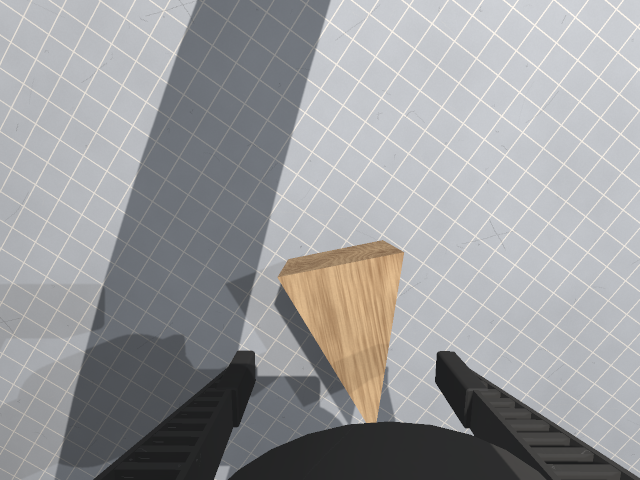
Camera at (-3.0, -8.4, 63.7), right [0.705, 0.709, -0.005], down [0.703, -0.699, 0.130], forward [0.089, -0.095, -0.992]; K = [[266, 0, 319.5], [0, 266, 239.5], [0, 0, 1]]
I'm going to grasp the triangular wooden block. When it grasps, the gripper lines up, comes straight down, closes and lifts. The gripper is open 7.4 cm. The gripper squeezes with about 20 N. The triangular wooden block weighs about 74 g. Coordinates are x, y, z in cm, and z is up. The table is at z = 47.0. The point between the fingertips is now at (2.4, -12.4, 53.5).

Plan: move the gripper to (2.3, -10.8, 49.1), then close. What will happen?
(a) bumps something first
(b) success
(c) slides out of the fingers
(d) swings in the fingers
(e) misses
b

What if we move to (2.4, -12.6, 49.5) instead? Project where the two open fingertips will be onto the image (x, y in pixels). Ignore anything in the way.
(269, 327) and (401, 327)

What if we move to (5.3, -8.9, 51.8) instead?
(358, 337) and (514, 337)
